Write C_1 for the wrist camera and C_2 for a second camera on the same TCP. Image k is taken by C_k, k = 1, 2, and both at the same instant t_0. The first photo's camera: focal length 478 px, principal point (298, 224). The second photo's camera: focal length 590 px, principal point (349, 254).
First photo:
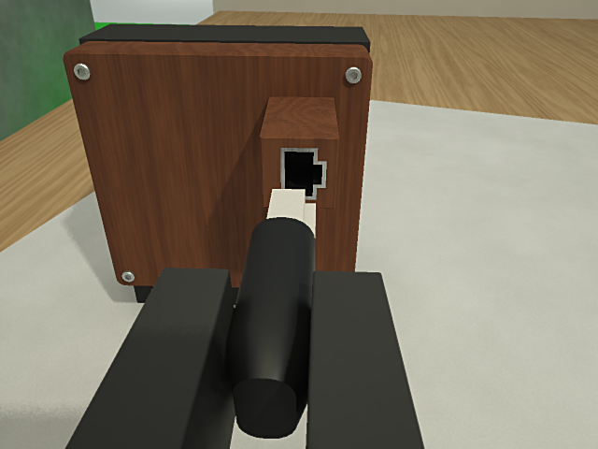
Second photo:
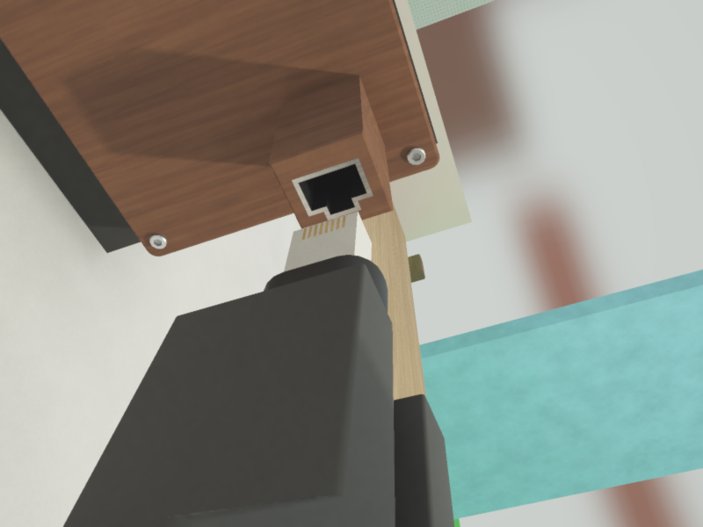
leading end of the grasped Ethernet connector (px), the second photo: (332, 236)
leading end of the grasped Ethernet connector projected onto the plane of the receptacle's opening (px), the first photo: (292, 171)
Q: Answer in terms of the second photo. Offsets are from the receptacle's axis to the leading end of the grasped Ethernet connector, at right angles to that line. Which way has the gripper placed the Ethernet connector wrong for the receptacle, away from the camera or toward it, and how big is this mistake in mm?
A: Toward the camera, 1.8 mm.
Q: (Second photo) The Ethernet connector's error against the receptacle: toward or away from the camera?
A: Toward
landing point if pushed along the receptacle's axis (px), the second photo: (334, 180)
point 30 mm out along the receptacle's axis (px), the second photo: (330, 280)
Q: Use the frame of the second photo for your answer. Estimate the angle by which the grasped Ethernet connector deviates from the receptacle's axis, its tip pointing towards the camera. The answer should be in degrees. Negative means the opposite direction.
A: 0
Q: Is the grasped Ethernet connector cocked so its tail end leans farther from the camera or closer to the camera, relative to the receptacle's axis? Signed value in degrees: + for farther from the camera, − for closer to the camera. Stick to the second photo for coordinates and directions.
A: 0
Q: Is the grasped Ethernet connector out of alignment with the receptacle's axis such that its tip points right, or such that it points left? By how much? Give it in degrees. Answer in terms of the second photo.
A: 3° right
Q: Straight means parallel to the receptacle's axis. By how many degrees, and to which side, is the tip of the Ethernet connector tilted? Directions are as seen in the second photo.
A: 3° to the right
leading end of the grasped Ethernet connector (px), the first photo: (289, 212)
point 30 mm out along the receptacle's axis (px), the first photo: (295, 242)
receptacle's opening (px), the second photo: (332, 188)
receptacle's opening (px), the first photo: (299, 174)
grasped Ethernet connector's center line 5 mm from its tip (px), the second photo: (330, 253)
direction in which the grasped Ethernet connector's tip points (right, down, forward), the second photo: [0.05, -0.57, 0.82]
